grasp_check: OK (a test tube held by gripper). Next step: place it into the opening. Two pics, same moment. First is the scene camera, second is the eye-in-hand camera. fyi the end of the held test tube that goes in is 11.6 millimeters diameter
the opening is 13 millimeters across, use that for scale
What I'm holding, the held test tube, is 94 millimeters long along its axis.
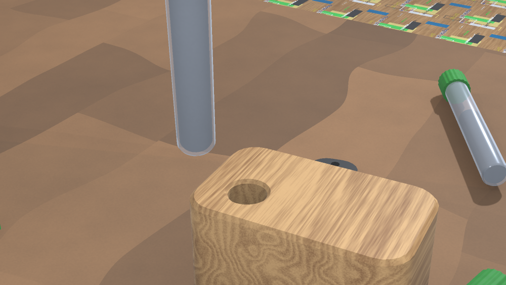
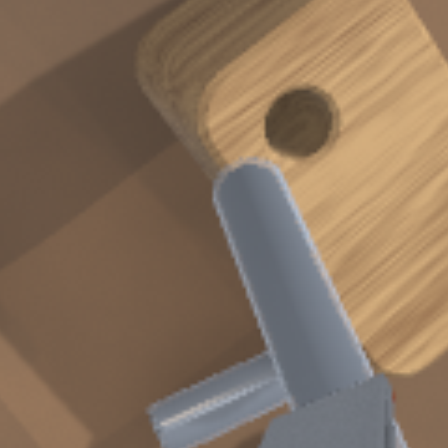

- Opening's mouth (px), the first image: (247, 191)
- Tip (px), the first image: (196, 143)
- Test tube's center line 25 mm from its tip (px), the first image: (192, 79)
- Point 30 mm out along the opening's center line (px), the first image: (246, 109)
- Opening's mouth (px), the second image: (301, 126)
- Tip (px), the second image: (247, 186)
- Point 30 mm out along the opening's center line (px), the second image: (367, 174)
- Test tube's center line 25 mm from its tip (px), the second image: (284, 275)
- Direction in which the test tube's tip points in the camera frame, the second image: [-0.30, -0.47, 0.83]
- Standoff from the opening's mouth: 24 mm
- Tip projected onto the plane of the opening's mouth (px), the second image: (202, 145)
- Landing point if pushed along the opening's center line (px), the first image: (199, 209)
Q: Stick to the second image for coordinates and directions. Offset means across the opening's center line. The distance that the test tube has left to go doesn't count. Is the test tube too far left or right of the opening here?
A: left
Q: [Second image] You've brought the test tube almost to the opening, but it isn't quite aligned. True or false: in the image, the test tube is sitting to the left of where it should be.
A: True
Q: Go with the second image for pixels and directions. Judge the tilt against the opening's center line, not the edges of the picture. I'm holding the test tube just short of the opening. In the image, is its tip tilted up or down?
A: Up
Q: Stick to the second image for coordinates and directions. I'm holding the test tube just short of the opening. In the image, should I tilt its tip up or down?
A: Down
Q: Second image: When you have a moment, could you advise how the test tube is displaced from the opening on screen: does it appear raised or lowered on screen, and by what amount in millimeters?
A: Lowered, 1 mm
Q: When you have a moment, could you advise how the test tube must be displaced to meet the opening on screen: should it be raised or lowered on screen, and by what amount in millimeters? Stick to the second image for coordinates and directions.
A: Raised, 1 mm
